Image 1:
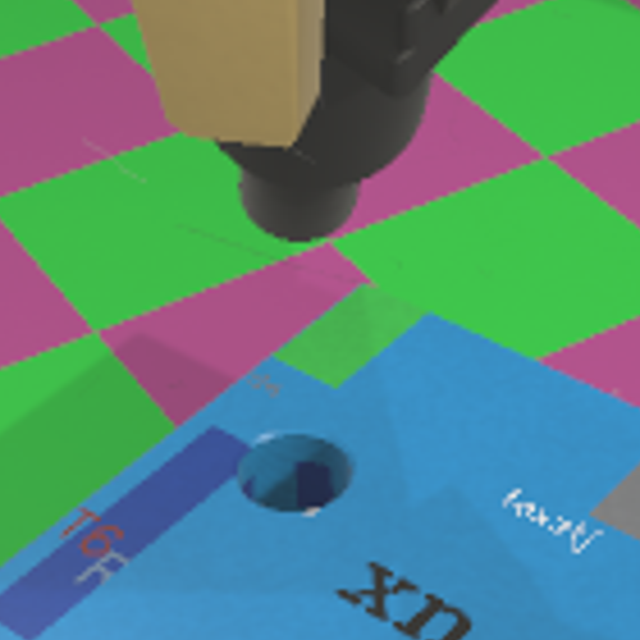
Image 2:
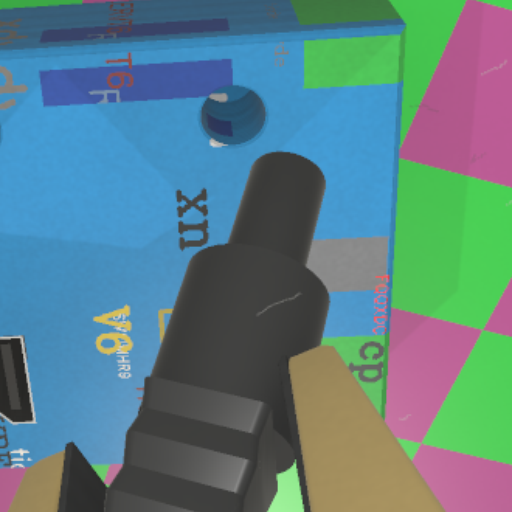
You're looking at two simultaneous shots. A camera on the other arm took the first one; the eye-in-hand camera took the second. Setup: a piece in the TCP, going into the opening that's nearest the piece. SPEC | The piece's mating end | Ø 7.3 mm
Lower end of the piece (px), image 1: (298, 190)
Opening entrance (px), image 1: (293, 469)
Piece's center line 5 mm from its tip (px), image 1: (302, 152)
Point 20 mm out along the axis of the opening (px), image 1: (280, 220)
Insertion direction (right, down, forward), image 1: [0.10, 0.77, 0.63]
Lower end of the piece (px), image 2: (288, 175)
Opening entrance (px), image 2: (233, 116)
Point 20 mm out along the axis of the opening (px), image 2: (247, 201)
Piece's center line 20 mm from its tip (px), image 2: (237, 356)
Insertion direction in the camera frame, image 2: [0.03, -0.45, 0.89]
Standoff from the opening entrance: 19 mm
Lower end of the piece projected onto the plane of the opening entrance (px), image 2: (268, 98)
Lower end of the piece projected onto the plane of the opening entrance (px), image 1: (308, 423)
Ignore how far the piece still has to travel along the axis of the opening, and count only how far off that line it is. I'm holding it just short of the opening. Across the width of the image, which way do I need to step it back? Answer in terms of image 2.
To the left.
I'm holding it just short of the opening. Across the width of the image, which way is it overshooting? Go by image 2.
To the right.
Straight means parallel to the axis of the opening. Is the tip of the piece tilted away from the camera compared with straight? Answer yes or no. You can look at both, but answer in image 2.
no
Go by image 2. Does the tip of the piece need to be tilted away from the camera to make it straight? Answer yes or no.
yes
